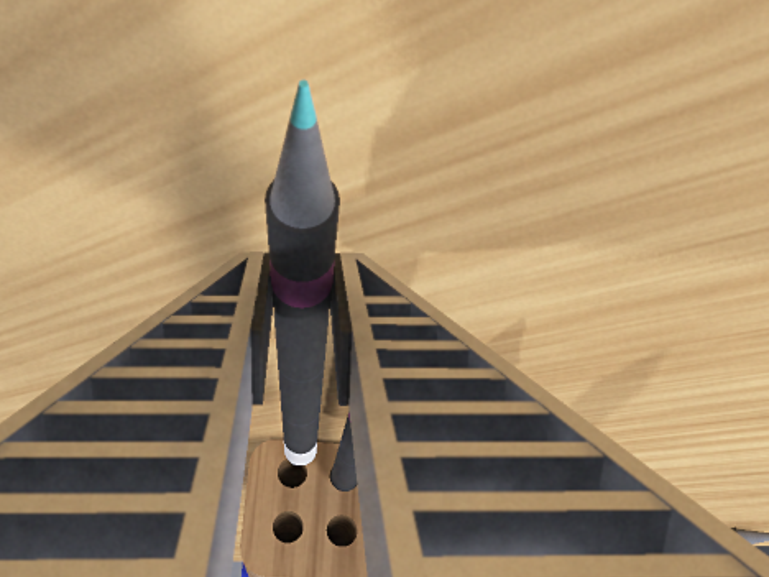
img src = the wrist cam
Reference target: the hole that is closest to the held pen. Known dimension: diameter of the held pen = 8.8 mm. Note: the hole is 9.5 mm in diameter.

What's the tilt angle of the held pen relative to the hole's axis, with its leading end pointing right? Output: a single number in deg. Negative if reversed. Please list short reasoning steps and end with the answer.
Leading end at (300, 450)
50 mm back along its center line: (300, 397)
If it were straight, that would be at (306, 392)
The difference has a component of 5.5 px left
At about 4.65 px/mm, that's 5.5 / 4.65 = 1.2 mm
Its rear end leans asin(1.2 / 50) = 1° that way, so its leading end points right
Final answer: 1

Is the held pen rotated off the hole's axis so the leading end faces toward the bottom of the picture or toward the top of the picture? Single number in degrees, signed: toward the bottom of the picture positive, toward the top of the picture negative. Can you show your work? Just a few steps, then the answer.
Leading end at (300, 450)
50 mm back along its center line: (300, 397)
If it were straight, that would be at (306, 392)
The difference has a component of 5.6 px toward the bottom of the picture
At about 4.46 px/mm, that's 5.6 / 4.46 = 1.3 mm
Its rear end leans asin(1.3 / 50) = 1° that way, so its leading end points toward the top of the picture
Final answer: -1
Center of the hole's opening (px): (292, 472)
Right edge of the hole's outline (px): (307, 473)
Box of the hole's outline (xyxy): [277, 457, 307, 487]
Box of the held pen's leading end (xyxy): [288, 438, 312, 462]
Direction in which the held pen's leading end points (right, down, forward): [-0.04, 0.42, 0.91]

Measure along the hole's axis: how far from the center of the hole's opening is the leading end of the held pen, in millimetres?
Unclear when looking along the axis: probably 26 to 51 mm. A side view would settle it.
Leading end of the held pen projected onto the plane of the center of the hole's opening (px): (297, 477)
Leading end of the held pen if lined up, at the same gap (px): (294, 445)
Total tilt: 2°
